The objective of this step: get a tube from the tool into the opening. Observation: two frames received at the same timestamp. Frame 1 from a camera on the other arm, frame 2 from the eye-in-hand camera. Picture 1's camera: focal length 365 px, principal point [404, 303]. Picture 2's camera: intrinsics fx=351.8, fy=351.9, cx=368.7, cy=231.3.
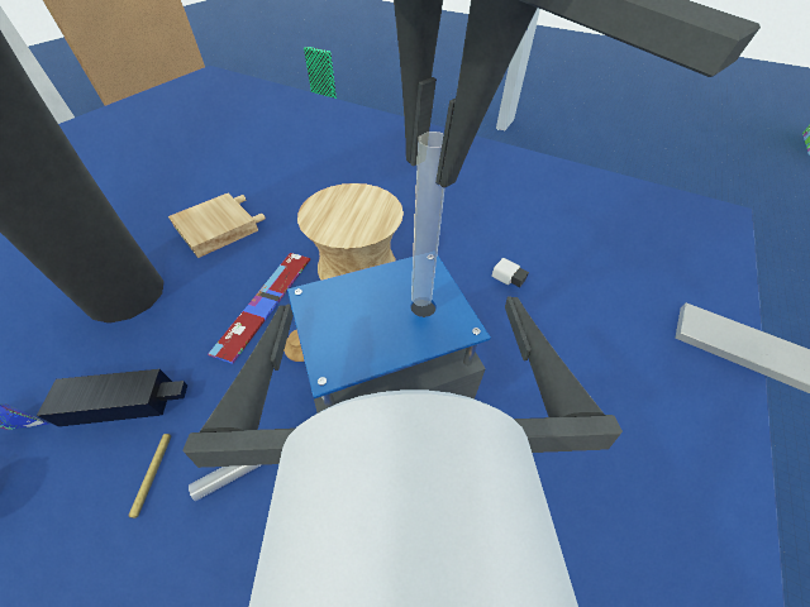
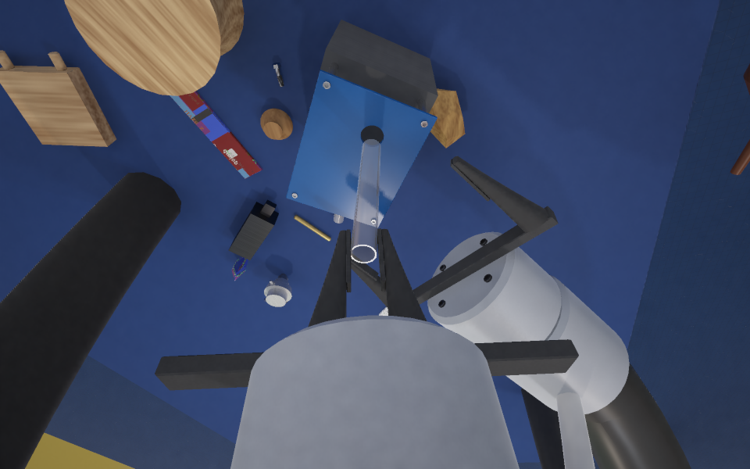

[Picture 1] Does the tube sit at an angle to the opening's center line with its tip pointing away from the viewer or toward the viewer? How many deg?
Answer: Away, 1.2 deg
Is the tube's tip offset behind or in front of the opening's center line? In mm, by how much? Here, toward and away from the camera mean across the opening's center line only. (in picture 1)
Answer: In front, 1.7 mm
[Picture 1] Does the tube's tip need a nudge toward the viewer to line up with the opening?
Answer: No
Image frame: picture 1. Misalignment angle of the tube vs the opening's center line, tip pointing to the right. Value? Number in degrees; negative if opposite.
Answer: -0.2
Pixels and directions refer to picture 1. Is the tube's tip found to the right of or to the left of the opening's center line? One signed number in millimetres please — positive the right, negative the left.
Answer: -1.3
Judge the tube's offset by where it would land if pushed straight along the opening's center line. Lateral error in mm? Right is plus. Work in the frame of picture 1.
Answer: -1.3 mm
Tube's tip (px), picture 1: [421, 298]
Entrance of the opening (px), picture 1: [423, 306]
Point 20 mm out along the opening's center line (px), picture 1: [425, 281]
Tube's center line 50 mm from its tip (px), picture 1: [427, 220]
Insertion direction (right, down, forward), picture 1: [-0.01, 0.63, 0.77]
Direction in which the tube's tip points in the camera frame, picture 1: [-0.01, 0.62, 0.79]
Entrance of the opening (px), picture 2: [372, 136]
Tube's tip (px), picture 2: [371, 147]
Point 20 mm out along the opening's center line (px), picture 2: [370, 153]
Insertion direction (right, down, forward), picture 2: [0.06, -0.67, 0.74]
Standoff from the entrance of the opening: 9.2 mm
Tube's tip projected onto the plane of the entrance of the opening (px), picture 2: [372, 139]
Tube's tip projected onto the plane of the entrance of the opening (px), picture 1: [420, 309]
